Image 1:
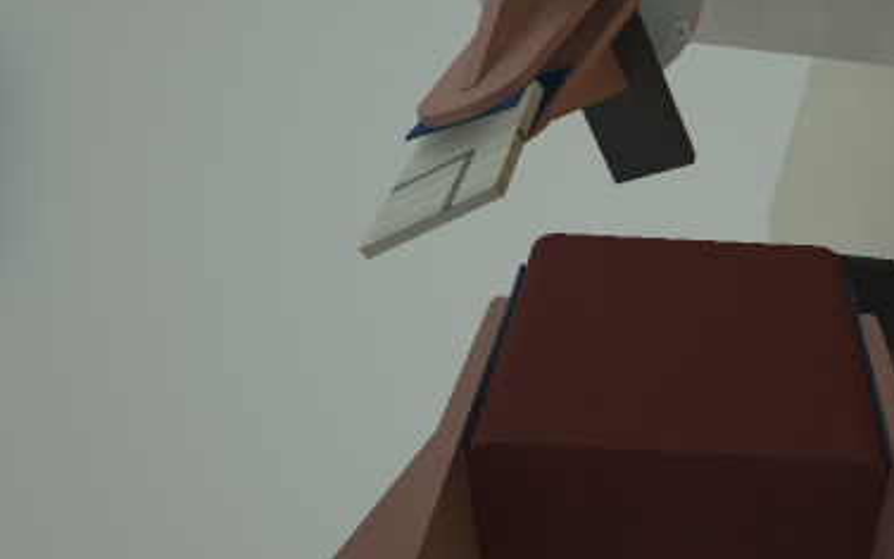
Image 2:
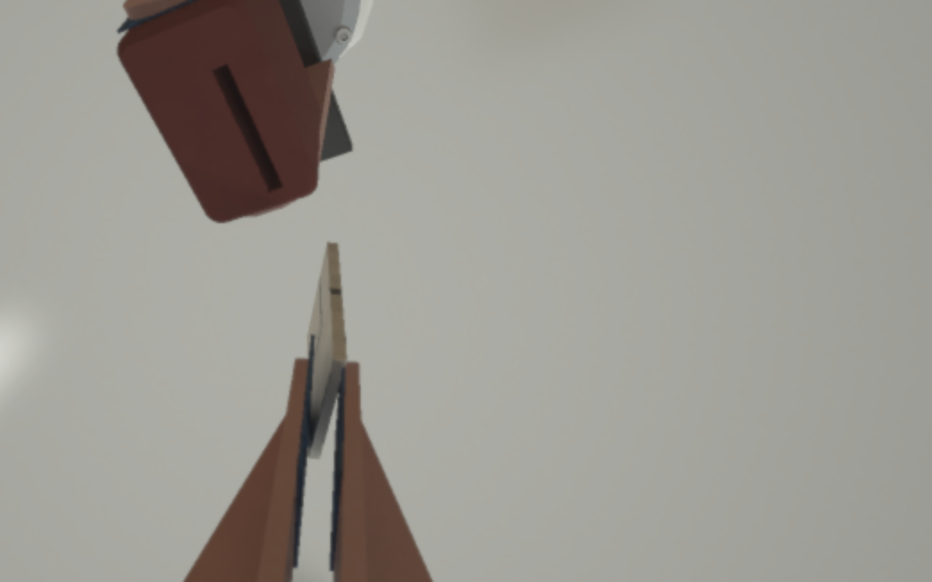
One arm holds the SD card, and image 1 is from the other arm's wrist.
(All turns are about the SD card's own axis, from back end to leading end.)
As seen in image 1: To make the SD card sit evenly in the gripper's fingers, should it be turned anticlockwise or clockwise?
clockwise
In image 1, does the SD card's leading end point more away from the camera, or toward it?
toward
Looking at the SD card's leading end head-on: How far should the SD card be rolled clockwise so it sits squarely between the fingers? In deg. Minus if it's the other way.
7
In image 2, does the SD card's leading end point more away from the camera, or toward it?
away
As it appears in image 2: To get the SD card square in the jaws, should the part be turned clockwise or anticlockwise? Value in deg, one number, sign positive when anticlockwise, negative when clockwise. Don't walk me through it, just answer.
7
